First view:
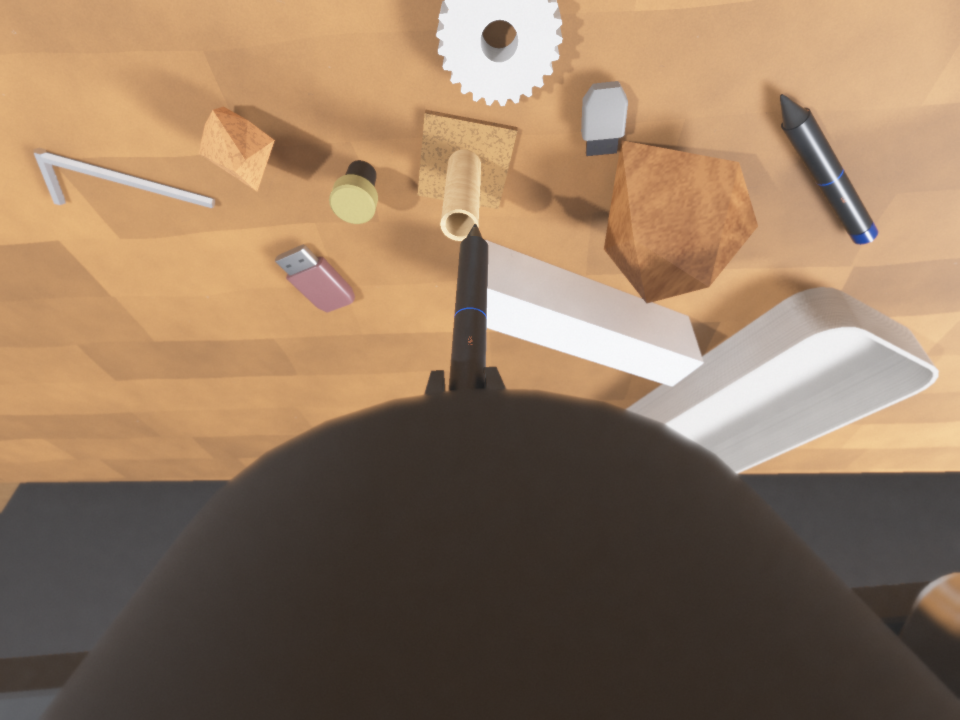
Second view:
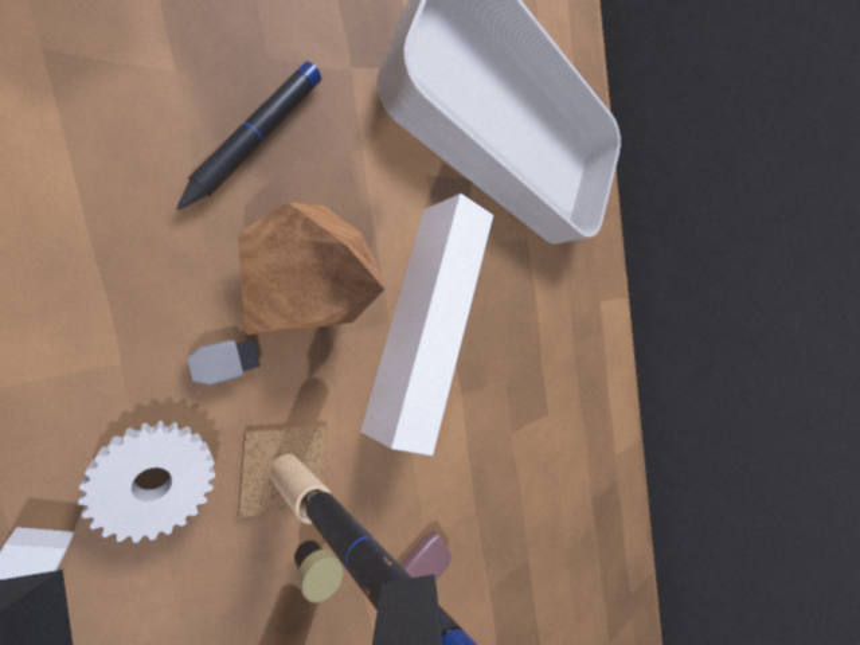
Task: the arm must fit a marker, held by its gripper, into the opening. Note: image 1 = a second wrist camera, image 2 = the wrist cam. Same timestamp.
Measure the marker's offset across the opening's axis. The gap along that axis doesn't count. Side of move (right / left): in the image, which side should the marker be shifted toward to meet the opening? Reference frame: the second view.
Right

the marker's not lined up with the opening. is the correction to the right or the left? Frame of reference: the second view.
to the right

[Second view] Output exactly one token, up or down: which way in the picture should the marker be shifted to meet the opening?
down
